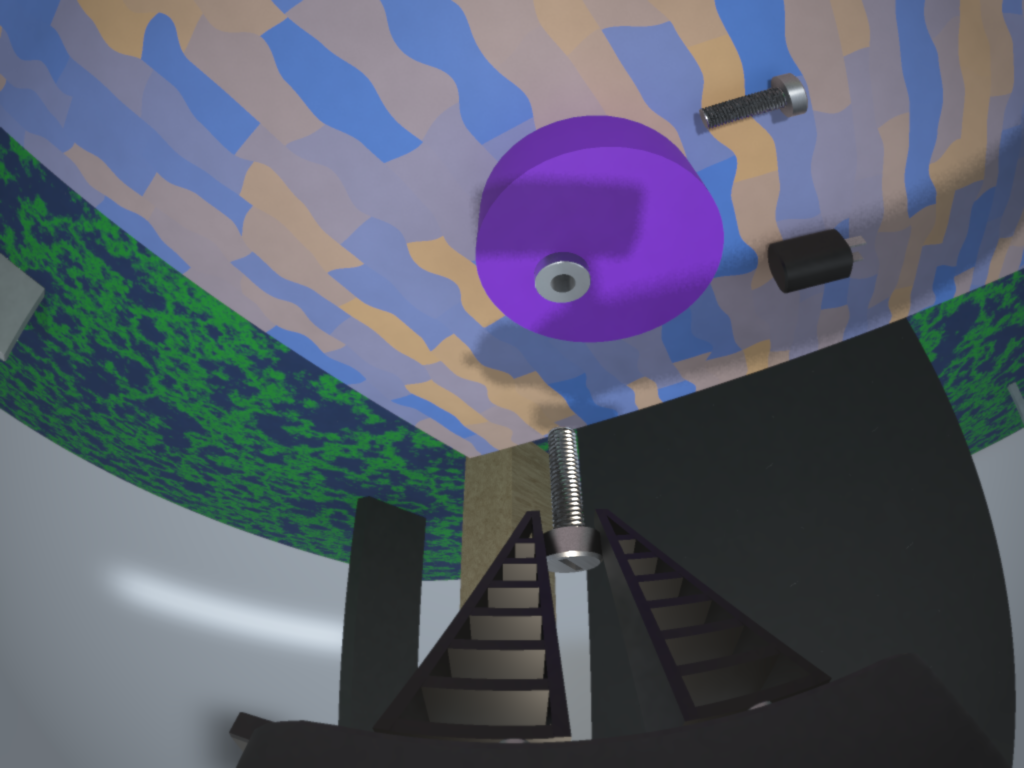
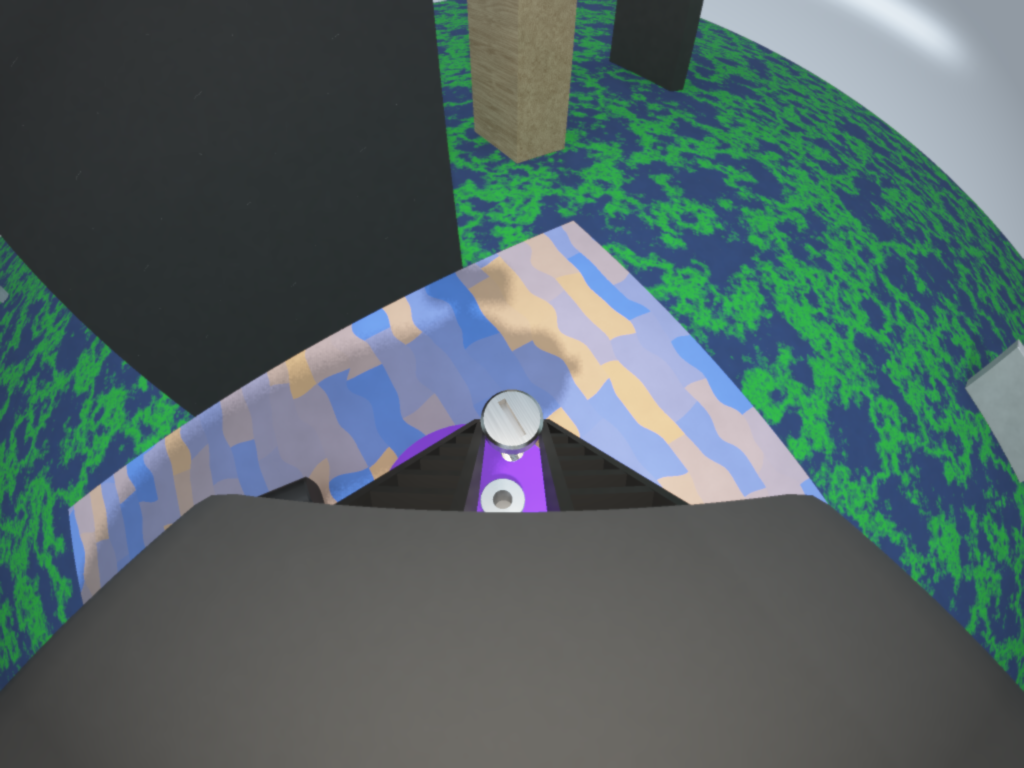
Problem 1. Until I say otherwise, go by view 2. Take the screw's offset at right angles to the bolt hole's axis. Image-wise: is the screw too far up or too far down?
Too far up

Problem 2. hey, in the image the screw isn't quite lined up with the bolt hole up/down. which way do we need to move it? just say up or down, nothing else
down

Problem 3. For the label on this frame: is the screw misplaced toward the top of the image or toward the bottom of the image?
Top

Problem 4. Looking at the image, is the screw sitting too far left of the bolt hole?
No

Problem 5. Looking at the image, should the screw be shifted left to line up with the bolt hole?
Yes

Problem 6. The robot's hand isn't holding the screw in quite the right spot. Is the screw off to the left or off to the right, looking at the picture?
It's off to the right.

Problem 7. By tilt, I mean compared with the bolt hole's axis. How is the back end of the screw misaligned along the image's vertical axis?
Tilted down

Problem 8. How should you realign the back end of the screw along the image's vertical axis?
Tilt it up

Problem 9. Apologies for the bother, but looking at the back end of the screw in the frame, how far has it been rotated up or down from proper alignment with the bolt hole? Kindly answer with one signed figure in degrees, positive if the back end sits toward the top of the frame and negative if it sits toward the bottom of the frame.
-8°
